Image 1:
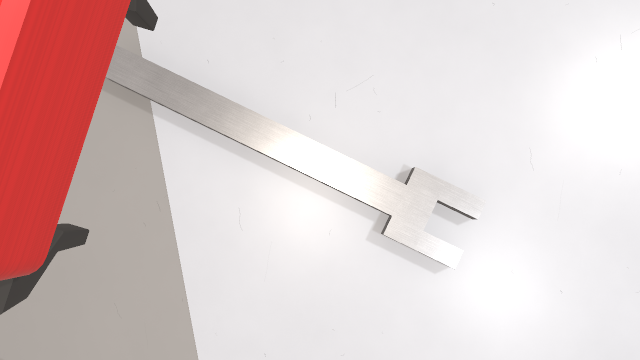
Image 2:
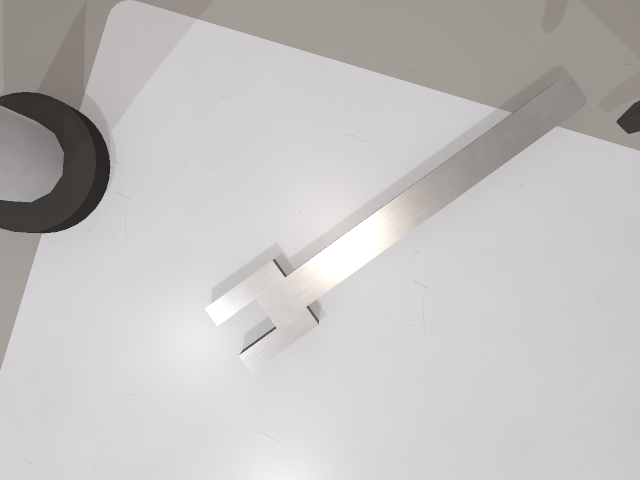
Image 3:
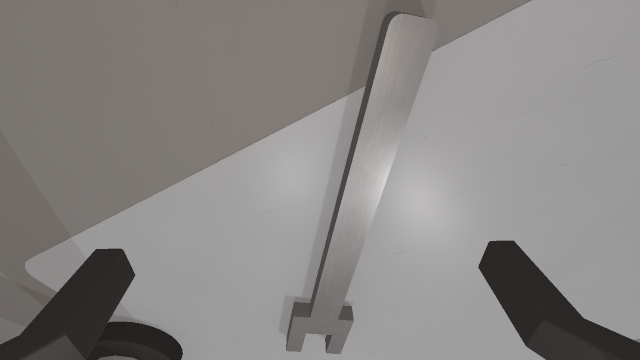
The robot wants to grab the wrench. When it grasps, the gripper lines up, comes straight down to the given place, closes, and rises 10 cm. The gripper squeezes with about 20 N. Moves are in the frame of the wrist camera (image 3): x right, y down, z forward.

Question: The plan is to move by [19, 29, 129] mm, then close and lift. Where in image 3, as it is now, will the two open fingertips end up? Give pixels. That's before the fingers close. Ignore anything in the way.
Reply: [267, 253] and [414, 250]

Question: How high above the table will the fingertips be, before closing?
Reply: 8 mm

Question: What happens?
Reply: It's held firmly, and lifts cleanly.

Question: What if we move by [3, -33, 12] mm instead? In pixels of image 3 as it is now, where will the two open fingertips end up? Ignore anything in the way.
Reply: [161, 153] and [473, 150]

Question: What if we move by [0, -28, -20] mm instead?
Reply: [77, 167] and [525, 162]

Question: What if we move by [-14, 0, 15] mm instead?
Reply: [116, 250] and [420, 244]

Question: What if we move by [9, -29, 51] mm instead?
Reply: [217, 170] and [445, 168]
